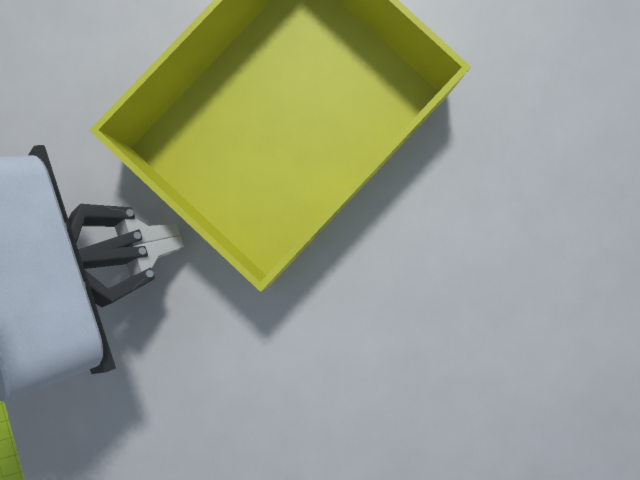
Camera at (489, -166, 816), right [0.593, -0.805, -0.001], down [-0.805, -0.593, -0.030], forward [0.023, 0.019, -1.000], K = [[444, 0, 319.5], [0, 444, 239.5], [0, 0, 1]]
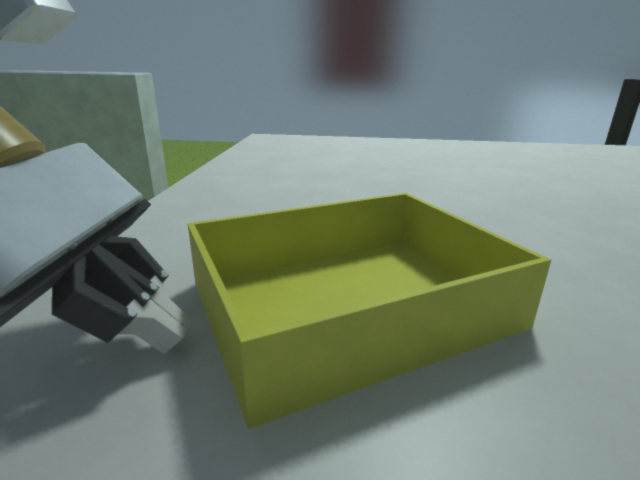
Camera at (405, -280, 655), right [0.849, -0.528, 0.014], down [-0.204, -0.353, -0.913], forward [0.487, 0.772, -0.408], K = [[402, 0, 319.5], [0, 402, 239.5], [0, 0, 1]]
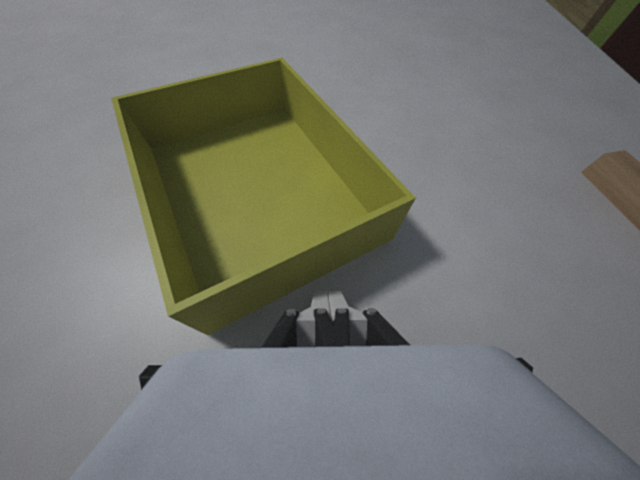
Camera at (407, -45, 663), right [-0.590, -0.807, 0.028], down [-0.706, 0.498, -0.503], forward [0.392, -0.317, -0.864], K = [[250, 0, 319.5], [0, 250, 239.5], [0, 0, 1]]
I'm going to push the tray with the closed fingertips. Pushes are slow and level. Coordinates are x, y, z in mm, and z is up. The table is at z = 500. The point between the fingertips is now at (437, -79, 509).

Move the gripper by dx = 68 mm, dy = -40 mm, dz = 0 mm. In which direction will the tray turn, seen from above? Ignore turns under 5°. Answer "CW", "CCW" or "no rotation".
CCW

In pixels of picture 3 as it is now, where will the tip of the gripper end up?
(315, 204)

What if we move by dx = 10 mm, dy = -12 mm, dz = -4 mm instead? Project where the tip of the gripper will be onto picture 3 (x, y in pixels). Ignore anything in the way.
(332, 283)

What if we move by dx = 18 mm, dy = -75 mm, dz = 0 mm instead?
(392, 225)
